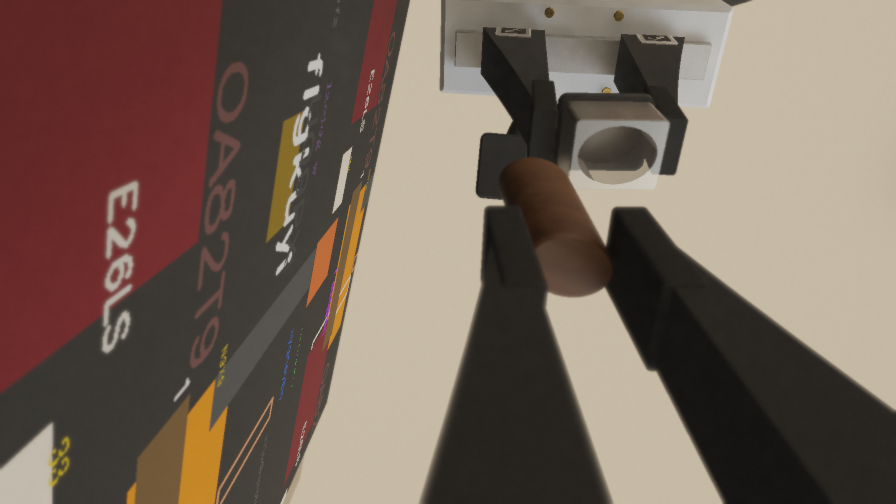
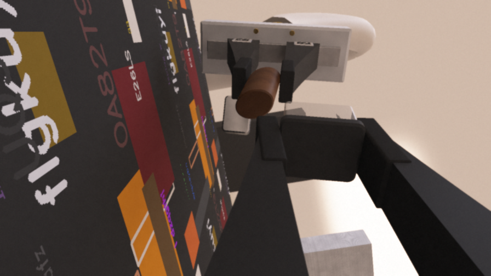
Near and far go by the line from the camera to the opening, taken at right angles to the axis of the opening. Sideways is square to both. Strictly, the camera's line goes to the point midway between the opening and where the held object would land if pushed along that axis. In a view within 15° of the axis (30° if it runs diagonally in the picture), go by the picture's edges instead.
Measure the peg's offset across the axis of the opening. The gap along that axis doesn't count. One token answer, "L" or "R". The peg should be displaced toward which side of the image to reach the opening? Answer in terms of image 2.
R

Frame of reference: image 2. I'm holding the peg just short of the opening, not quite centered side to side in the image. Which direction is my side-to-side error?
Leftward.

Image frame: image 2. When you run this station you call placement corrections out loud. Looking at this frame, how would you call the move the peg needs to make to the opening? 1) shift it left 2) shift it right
2

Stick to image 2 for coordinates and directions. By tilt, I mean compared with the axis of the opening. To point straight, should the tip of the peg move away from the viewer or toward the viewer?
toward

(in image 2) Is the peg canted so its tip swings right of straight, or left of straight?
Left

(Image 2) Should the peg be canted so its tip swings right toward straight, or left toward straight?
Right

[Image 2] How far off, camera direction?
2.1 mm too far from the camera.

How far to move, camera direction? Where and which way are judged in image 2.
2.1 mm toward the camera.

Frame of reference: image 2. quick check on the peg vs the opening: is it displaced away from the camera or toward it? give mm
away from the camera, 2.1 mm
